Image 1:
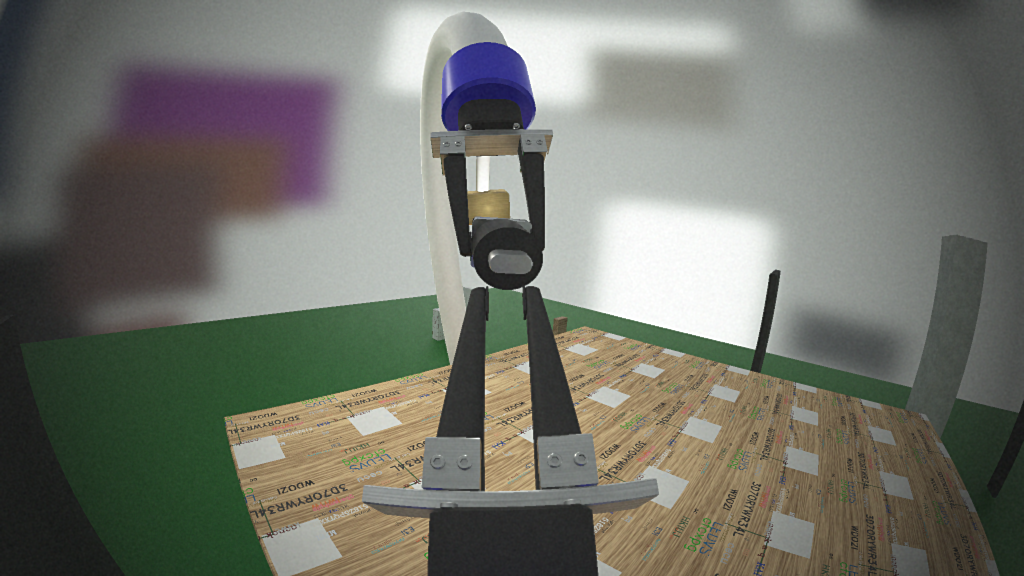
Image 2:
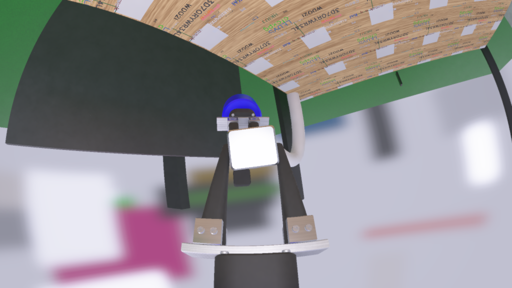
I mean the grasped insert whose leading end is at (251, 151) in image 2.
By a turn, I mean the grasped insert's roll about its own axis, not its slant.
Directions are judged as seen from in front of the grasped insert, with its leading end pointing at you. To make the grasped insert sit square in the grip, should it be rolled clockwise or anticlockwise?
Anticlockwise
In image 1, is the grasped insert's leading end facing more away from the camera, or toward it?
Toward
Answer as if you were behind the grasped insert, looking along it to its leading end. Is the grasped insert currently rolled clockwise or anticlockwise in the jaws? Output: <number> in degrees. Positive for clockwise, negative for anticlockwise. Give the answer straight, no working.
-6
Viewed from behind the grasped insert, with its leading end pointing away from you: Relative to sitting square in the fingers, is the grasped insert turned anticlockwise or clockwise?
Anticlockwise
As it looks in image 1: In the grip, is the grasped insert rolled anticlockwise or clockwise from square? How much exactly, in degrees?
Clockwise, 6 degrees
